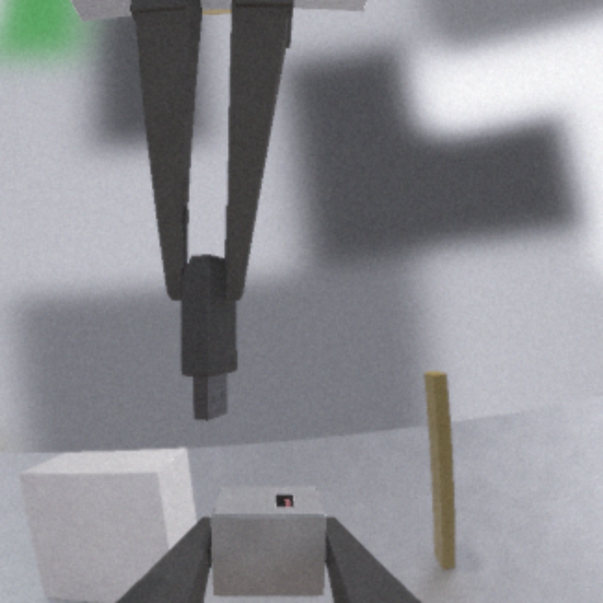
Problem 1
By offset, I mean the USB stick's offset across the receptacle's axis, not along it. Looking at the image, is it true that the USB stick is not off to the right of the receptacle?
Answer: Yes
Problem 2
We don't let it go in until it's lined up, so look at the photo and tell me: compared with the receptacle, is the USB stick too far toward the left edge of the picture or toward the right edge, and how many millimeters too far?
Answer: Toward the left edge, 21 mm
